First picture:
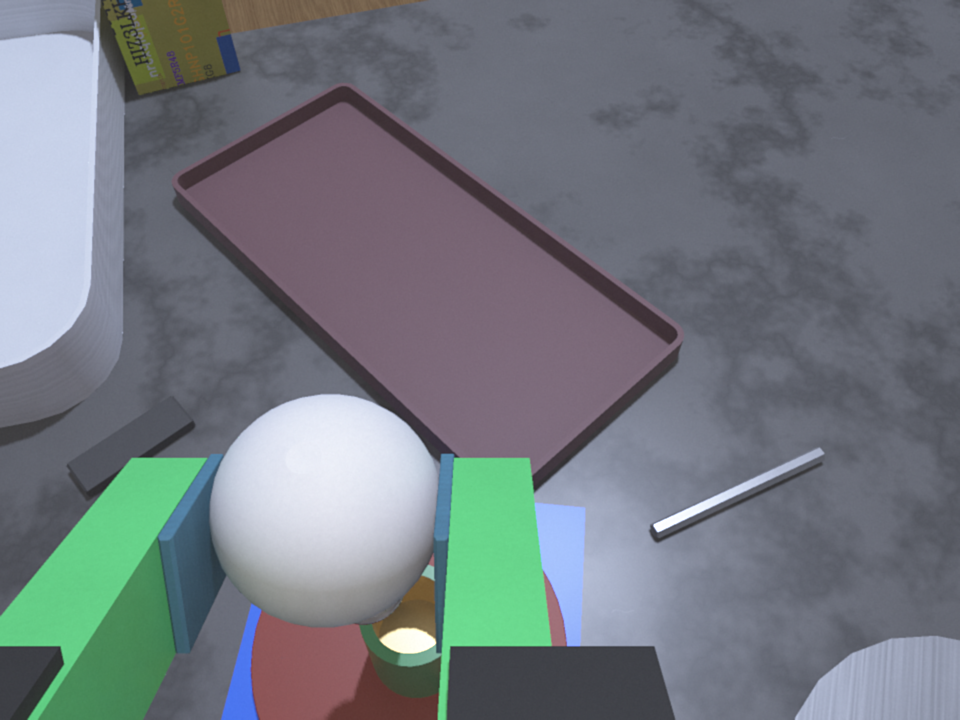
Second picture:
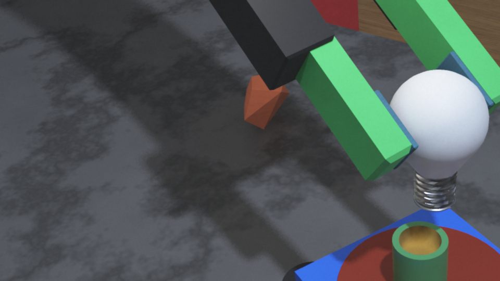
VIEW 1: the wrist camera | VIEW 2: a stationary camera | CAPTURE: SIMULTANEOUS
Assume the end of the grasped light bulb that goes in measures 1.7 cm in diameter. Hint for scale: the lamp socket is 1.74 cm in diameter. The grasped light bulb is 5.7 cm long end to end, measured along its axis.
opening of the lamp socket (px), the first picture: [410, 612]
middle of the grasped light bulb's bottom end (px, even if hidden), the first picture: [366, 584]
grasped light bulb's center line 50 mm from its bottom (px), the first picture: [314, 478]
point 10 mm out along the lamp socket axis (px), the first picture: [407, 597]
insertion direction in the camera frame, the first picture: [0.00, 0.57, 0.82]
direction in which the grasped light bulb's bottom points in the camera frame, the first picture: [0.05, 0.55, 0.84]
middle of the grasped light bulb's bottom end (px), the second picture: [434, 199]
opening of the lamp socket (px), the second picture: [420, 240]
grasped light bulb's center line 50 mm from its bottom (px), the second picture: [438, 93]
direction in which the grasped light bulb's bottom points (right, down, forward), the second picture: [0.10, 0.83, 0.55]
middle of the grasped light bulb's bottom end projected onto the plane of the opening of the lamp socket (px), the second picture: [433, 231]
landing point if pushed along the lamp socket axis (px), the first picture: [375, 612]
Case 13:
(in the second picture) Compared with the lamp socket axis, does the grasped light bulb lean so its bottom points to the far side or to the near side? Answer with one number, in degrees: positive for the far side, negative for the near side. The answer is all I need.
-3.0
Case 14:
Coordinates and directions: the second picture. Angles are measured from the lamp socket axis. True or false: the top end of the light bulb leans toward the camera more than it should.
False
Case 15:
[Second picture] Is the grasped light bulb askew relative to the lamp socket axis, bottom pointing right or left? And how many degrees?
left, 0.9°
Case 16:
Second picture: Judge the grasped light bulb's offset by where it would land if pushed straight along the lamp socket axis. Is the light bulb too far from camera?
Yes
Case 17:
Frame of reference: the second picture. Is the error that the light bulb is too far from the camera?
Yes
